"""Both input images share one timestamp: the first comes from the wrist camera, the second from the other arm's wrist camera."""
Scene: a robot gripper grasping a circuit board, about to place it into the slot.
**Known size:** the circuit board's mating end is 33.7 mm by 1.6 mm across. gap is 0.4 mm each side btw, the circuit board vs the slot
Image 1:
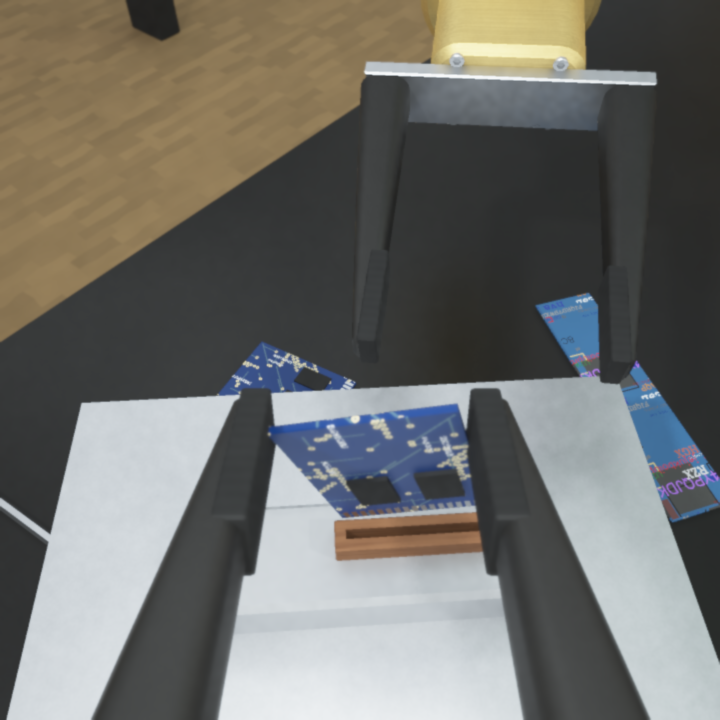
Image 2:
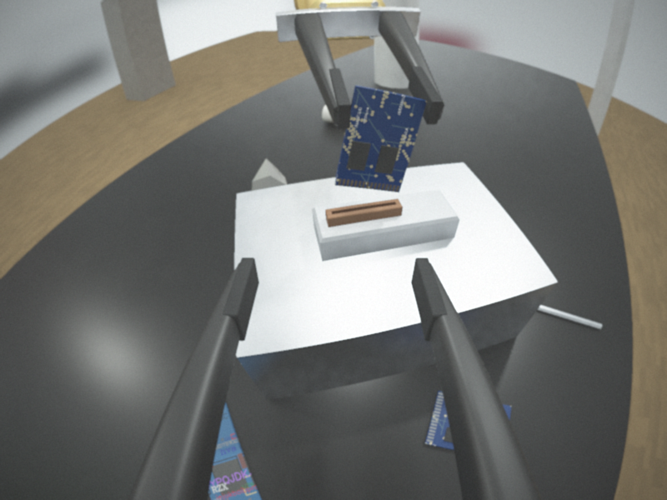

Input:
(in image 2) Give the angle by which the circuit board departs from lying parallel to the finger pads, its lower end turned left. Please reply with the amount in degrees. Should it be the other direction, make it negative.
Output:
+13.8

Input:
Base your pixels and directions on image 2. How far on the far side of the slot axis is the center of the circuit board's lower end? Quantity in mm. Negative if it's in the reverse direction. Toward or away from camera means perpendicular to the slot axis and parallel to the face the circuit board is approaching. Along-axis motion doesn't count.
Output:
+0.5

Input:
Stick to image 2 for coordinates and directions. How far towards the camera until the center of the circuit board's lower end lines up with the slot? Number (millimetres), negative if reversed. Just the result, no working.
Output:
+0.5

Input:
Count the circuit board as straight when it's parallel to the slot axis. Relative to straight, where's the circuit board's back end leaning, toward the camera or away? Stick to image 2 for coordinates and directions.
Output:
It's leaning away from the camera.

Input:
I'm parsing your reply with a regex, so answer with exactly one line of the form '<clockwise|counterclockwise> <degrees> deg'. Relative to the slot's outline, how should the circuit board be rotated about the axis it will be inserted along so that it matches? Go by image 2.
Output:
counterclockwise 3.7 deg

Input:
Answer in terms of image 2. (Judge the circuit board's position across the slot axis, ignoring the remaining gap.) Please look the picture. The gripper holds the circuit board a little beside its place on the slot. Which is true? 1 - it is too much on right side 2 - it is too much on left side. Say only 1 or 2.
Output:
1

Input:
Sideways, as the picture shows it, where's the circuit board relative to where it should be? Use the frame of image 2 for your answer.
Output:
Too far right

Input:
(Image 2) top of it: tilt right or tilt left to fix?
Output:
left

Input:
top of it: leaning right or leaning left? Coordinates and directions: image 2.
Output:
right

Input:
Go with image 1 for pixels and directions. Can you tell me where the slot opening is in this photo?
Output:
(416, 530)

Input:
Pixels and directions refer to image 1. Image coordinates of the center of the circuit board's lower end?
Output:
(413, 508)

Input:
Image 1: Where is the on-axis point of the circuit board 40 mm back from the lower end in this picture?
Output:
(372, 439)

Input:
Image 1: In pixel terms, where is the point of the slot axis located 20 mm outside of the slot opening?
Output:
(421, 491)

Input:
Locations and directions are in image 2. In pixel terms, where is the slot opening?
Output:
(364, 207)

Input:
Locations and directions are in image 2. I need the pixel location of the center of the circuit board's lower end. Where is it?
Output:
(367, 188)

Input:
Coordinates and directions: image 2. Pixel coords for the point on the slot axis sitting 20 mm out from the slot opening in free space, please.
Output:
(365, 175)

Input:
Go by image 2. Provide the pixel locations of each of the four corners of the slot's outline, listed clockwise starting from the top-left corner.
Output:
(331, 211), (395, 201), (396, 204), (332, 214)

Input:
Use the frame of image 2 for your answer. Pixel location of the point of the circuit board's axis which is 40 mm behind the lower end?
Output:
(387, 111)

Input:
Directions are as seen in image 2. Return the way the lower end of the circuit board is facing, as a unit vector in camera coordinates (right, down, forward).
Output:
[-0.18, 0.79, 0.58]

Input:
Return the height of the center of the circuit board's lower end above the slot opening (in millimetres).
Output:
11.9 mm

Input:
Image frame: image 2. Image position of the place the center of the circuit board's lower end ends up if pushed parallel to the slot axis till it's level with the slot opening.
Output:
(367, 207)

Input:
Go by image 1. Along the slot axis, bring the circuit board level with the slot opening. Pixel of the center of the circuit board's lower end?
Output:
(410, 530)

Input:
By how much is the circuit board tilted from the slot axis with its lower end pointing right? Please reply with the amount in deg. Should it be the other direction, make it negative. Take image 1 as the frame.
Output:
+12.5

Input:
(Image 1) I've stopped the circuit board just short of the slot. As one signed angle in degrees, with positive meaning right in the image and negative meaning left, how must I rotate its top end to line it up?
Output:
12.5°
